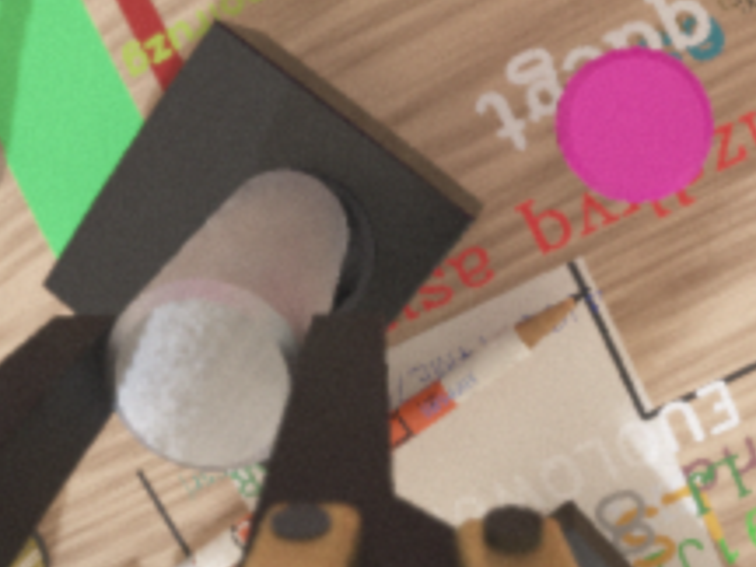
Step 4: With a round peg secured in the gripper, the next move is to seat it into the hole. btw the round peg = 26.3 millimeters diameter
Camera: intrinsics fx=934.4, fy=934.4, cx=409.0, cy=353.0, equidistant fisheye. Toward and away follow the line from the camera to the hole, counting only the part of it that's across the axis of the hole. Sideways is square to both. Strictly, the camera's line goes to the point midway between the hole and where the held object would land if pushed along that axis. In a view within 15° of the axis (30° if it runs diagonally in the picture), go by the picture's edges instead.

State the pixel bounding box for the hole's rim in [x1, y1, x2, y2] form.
[224, 177, 365, 322]
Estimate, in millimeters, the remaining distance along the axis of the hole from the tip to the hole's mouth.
Hard to tell from this far: roughly 0 to 11 mm. A closer look would settle it.
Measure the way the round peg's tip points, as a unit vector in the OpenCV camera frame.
[0.00, -0.35, 0.94]
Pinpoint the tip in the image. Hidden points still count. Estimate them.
[285, 230]
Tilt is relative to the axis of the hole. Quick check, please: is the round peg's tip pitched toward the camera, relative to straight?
No
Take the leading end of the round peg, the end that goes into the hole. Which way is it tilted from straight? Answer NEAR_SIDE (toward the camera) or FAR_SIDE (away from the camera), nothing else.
FAR_SIDE
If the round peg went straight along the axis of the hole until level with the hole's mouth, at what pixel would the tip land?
[291, 227]
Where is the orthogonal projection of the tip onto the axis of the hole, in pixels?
[287, 254]
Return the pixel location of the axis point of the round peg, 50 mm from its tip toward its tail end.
[244, 303]
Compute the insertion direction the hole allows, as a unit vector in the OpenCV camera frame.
[0.13, -0.25, 0.96]
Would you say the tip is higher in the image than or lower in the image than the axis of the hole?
Higher
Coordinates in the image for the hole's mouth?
[293, 250]
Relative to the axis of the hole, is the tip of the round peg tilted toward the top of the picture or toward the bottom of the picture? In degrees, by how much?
Up, 9°
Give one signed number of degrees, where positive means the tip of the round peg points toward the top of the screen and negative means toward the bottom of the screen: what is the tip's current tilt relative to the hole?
9
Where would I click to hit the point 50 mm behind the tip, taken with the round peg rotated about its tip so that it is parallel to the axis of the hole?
[203, 270]
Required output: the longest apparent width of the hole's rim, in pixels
145 px
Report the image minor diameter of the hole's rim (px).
139 px
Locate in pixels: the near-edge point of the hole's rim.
[357, 218]
